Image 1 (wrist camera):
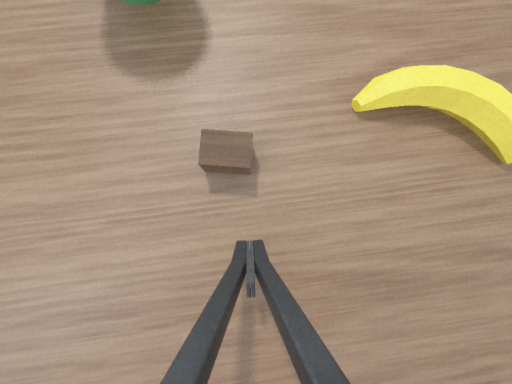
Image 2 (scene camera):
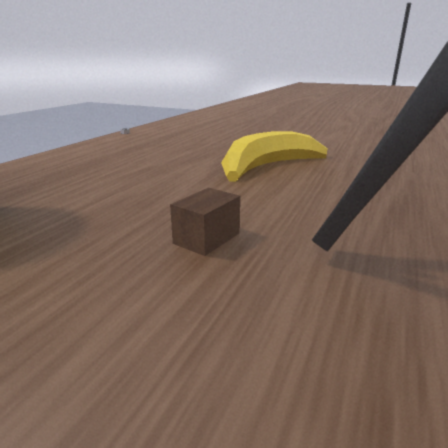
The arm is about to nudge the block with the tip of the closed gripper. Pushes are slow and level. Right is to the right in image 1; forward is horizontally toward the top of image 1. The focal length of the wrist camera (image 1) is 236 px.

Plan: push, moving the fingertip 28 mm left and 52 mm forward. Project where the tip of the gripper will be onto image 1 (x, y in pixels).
[205, 162]

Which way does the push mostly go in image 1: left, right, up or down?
up

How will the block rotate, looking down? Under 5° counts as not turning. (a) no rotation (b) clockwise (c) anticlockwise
b

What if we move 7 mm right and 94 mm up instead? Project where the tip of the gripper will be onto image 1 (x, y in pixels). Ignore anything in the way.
[283, 298]

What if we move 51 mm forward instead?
[250, 164]
